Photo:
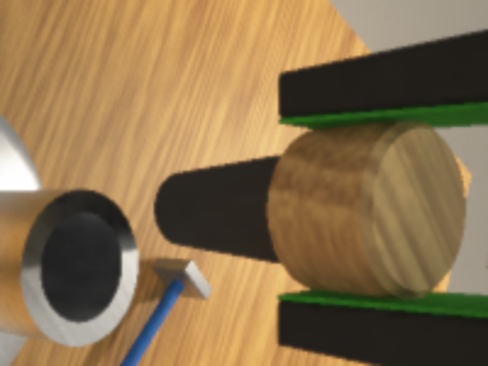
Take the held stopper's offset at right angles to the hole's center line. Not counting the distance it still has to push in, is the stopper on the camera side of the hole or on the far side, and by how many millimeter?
On the far side, 18.0 mm.
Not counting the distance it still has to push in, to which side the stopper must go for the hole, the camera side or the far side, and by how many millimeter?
To the camera side, 18.0 mm.
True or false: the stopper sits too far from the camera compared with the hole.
True
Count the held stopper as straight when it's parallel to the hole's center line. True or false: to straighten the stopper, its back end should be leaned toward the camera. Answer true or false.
false
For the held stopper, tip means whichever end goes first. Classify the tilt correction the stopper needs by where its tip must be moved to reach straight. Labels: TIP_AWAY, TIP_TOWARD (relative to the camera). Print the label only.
TIP_TOWARD
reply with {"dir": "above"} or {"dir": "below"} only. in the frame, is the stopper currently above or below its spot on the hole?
{"dir": "above"}
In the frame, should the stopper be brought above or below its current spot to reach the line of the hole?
Below
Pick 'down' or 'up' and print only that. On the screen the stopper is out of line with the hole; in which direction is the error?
up
